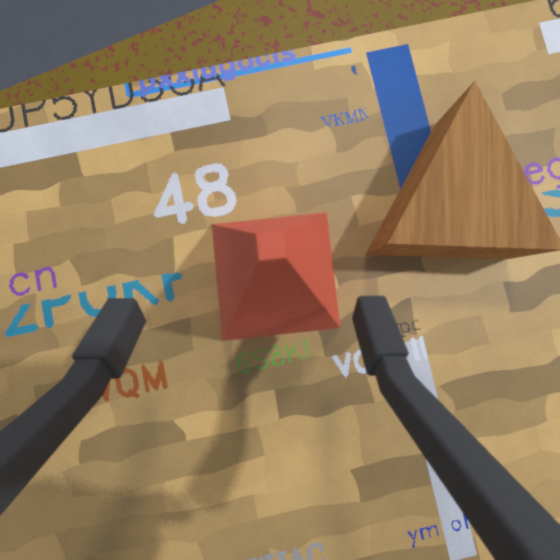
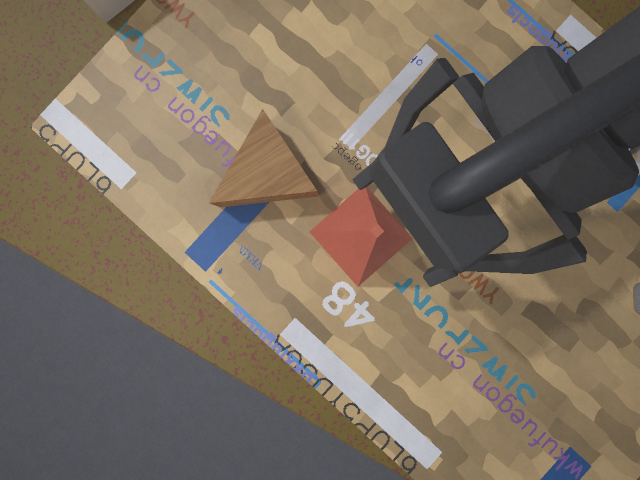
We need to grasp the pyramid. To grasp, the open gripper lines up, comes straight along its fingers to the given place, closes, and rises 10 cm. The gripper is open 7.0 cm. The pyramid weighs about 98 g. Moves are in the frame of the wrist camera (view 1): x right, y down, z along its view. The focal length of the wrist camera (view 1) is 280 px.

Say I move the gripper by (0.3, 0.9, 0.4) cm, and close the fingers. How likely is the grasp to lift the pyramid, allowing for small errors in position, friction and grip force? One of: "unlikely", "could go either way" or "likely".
unlikely

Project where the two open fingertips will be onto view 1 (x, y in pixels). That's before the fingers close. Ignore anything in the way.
(158, 333) and (360, 331)

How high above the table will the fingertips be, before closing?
4.4 cm

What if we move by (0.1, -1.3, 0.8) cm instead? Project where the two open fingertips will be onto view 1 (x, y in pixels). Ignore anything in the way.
(157, 271) and (351, 269)

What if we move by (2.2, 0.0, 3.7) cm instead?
(229, 301) and (380, 299)
